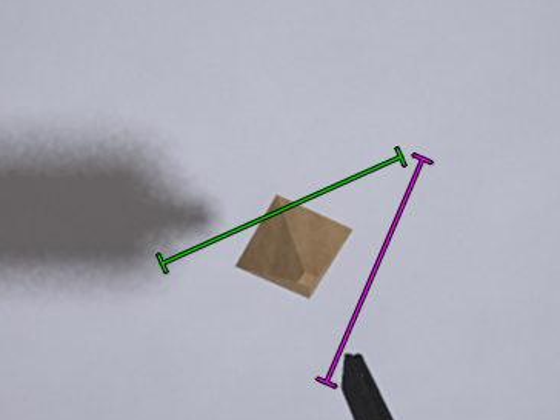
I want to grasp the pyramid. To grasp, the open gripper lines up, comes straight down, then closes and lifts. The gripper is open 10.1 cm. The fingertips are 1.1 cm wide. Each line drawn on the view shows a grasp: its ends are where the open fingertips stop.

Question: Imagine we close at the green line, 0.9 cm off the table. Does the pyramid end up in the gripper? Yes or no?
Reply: No
